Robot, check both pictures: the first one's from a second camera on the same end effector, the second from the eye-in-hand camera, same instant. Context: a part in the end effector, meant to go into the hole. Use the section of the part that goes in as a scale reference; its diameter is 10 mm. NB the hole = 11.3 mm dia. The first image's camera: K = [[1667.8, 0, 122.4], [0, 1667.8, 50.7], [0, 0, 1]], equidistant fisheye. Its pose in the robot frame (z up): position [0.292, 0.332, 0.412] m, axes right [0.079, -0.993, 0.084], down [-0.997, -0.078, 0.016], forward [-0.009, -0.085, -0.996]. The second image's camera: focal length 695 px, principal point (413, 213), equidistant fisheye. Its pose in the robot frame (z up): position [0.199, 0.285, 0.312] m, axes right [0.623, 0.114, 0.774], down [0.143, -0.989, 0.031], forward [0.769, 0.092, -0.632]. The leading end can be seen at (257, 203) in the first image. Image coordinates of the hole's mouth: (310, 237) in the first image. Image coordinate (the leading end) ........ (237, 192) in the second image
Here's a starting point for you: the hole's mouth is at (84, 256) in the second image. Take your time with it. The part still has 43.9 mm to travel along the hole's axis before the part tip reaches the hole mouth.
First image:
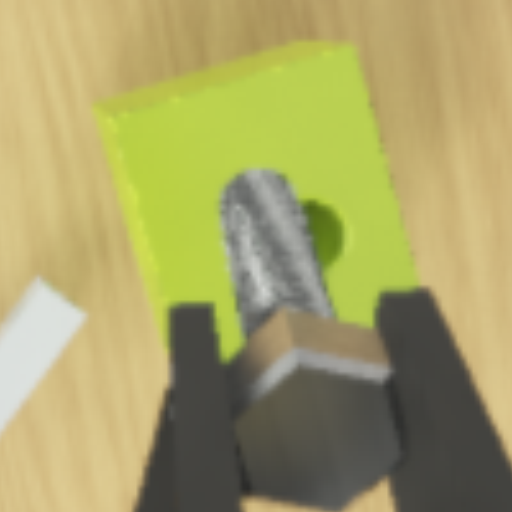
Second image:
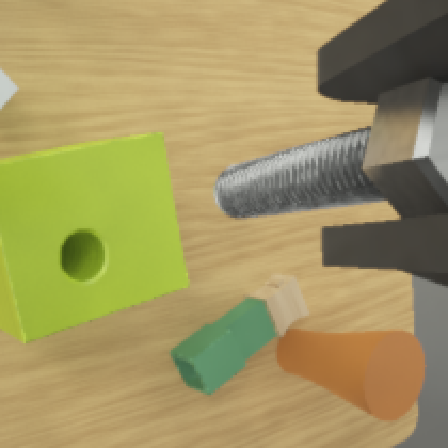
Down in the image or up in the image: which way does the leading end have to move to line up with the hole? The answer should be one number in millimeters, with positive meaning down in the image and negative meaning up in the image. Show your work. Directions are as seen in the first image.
Leading end at (257, 203), hole at (310, 237)
Gap along the axis ≈ 43.9 mm
Pushed straight in, it lands at (209, 172)
Its miss has a component of 66.8 px up in the image
Scale that way ≈ 6.61 px/mm
Offset = 66.8 / 6.61 = 10.1 mm
Answer: +10.1

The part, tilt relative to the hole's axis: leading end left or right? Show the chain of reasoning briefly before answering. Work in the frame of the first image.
Leading end at (257, 203)
50 mm back along its center line: (301, 375)
If it were straight, that would be at (344, 260)
The difference has a component of 37.6 px left
At about 10.34 px/mm, that's 37.6 / 10.34 = 3.6 mm
Its tail end leans asin(3.6 / 50) = 4° that way, so its leading end points right
Answer: Right

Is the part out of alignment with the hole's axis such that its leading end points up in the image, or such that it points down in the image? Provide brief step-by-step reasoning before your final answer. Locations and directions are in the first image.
Leading end at (257, 203)
50 mm back along its center line: (301, 375)
If it were straight, that would be at (344, 260)
The difference has a component of 116.3 px down in the image
At about 10.37 px/mm, that's 116.3 / 10.37 = 11.2 mm
Its tail end leans asin(11.2 / 50) = 13° that way, so its leading end points up in the image
Answer: Up
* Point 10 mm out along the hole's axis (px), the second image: (102, 260)
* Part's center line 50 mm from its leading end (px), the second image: (404, 158)
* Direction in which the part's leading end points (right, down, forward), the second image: [-0.62, 0.06, 0.79]
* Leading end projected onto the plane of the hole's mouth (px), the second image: (127, 191)

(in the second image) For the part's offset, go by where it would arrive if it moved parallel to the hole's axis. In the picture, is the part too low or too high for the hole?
It's too high in the picture.

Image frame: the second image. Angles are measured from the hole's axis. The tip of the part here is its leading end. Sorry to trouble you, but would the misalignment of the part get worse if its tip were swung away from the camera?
Yes

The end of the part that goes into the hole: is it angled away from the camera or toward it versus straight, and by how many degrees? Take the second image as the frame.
Away from the camera, 13°
